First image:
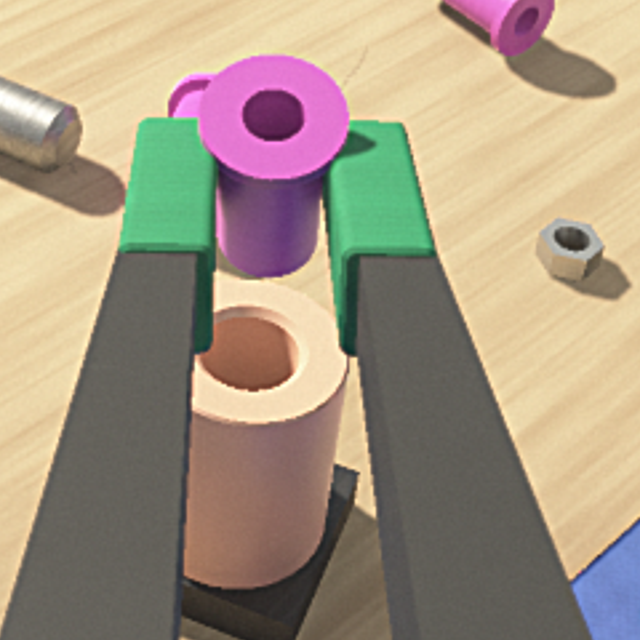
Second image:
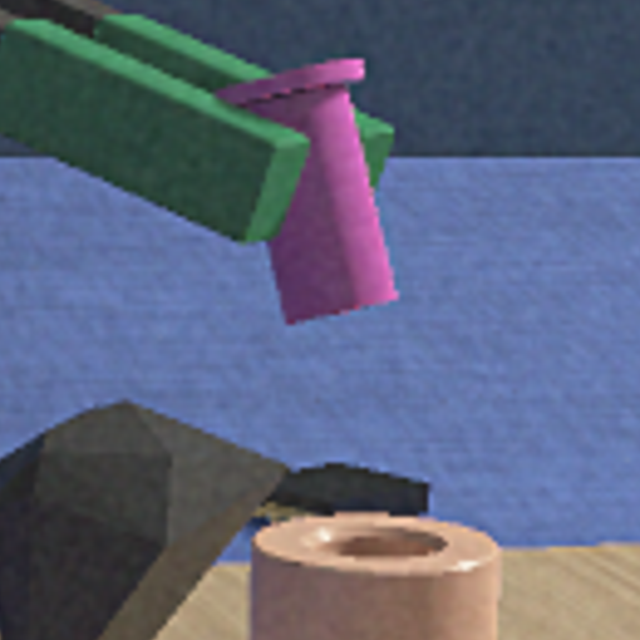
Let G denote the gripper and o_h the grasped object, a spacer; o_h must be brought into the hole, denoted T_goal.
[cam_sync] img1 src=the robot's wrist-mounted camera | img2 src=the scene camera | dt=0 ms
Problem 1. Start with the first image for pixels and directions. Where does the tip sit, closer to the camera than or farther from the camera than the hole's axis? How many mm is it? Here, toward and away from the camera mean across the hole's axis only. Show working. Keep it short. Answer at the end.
The first image: tip at (268, 233), hole at (250, 347)
The second image: tip at (341, 312), hole at (375, 541)
Let g be the gap along the axis, d the offset away from the first image's camera, and s the offset to the right in the first image
s ≈ 0.6 mm
In the first image it looks 13.4 mm out along the axis: 0.7 g + 0.71 d = 13.4
In the second image it looks 23.3 mm out along the axis: 0.97 g - 0.11 d - 0.19 s = 23.3
Solving: g = 23.6 mm, d = -4.4 mm
So: 4.4 mm closer
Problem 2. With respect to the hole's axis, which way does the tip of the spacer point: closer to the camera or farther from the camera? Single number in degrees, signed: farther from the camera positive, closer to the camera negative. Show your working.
If it were straight, the spacer would be seen about 48° from end-on
It's seen about 30° from end-on
Its top leans 48 - 30 = 18° closer to the camera, so its tip points farther from the camera
So: 18
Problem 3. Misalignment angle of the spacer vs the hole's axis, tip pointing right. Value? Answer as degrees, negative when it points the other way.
2
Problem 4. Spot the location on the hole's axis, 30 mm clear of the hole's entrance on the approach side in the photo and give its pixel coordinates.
(270, 167)
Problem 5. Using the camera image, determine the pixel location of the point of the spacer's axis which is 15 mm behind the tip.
(271, 165)
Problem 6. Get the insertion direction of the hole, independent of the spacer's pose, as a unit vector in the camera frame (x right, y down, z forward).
[-0.06, 0.83, 0.56]
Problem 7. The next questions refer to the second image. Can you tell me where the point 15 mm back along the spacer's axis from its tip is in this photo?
(307, 170)
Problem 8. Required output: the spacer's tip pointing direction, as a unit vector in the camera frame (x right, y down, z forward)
[0.23, 0.96, -0.15]
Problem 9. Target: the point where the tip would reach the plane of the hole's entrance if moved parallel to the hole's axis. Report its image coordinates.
(336, 537)
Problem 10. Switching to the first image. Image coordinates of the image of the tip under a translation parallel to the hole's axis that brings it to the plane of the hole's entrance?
(252, 372)
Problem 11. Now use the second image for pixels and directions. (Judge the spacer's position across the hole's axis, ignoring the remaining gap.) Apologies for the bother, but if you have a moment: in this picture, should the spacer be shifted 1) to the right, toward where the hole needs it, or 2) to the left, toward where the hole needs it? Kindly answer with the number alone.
1
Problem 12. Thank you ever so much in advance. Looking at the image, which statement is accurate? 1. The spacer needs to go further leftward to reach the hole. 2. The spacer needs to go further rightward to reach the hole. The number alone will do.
2
